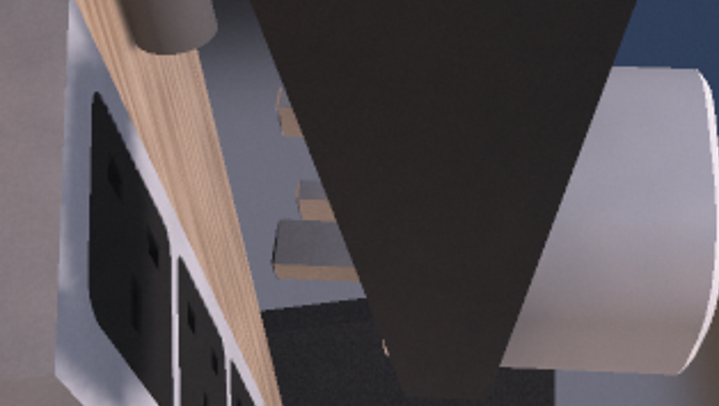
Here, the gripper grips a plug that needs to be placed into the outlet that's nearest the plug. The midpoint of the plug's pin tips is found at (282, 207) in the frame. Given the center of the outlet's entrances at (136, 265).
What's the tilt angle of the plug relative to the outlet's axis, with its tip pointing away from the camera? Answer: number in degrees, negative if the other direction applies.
+5
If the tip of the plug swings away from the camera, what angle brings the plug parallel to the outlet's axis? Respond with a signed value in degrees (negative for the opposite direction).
-5
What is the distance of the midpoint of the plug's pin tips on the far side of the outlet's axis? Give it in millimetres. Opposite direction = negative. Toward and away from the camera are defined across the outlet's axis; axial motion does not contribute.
-11
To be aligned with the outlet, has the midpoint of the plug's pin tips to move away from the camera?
yes
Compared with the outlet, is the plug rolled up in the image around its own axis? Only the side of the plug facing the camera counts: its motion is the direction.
yes
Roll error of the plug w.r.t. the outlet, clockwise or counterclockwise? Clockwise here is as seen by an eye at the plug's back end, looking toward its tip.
clockwise
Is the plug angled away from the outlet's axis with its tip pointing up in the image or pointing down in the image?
up
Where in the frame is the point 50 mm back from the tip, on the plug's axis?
(608, 221)
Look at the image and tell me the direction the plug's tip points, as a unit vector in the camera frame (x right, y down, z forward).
[-1.00, -0.04, 0.03]
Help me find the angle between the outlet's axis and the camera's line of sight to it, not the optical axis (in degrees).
76°
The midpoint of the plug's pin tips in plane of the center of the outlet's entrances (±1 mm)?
no
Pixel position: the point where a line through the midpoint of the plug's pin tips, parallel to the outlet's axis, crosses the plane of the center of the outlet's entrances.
(111, 228)
